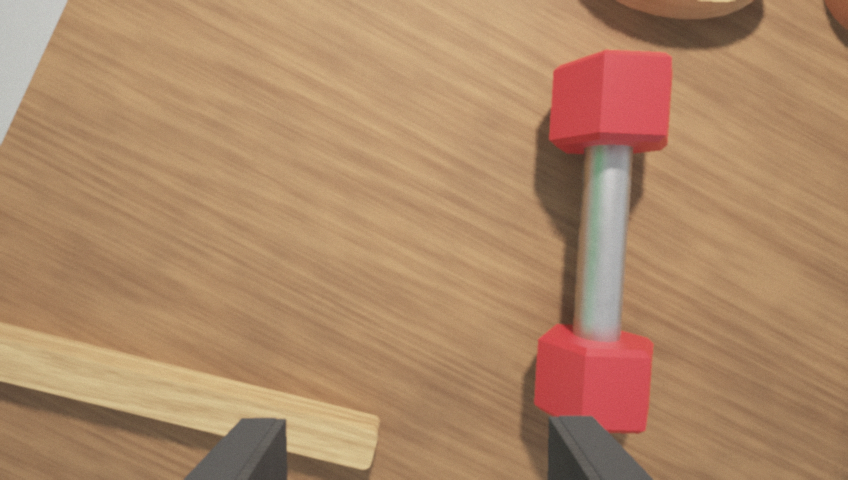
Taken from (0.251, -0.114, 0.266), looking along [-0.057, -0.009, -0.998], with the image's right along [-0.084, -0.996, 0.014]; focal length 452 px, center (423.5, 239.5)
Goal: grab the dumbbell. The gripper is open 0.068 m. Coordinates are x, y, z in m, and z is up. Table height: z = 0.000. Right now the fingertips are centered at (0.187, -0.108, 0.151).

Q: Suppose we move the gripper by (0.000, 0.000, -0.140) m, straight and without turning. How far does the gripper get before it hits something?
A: All the way

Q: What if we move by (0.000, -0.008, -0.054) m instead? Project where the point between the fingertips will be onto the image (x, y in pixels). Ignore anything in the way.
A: (438, 381)

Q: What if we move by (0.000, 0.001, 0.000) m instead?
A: (413, 461)

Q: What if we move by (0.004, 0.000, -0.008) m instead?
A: (416, 430)

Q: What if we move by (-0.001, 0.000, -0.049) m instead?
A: (418, 392)
